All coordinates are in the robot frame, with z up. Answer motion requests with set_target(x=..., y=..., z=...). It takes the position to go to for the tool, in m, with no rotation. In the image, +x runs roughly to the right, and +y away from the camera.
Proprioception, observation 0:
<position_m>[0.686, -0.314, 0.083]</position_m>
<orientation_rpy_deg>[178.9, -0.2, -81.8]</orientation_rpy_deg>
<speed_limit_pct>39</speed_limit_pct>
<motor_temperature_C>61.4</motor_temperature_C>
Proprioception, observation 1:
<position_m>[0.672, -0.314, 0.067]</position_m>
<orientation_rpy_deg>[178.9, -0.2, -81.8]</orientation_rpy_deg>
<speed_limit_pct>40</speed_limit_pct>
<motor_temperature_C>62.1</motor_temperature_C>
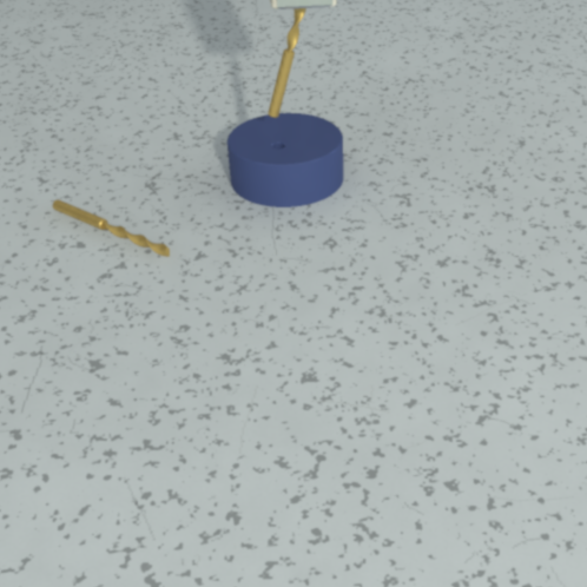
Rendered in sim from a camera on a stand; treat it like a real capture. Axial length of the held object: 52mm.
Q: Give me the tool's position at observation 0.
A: [0.686, -0.314, 0.083]
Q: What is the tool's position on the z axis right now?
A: 0.067
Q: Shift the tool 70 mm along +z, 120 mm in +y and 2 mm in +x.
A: set_target(x=0.674, y=-0.194, z=0.137)
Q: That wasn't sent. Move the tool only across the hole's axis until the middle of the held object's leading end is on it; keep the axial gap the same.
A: set_target(x=0.673, y=-0.314, z=0.067)
